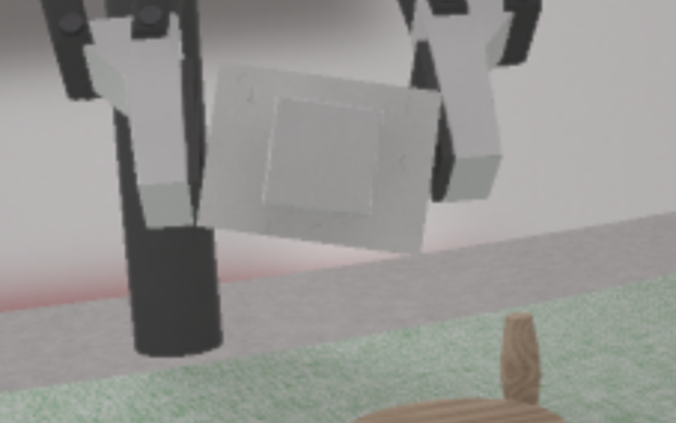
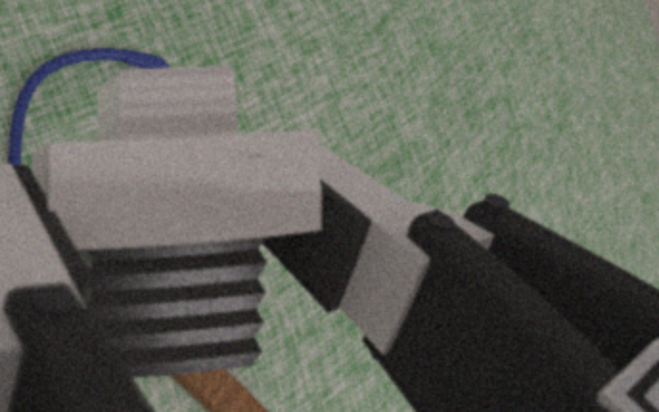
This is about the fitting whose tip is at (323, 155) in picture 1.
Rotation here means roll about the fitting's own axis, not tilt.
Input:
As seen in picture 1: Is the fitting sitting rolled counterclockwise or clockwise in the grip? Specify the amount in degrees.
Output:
clockwise, 13 degrees

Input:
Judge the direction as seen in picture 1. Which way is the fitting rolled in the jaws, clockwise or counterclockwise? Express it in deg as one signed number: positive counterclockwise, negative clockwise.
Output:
-13
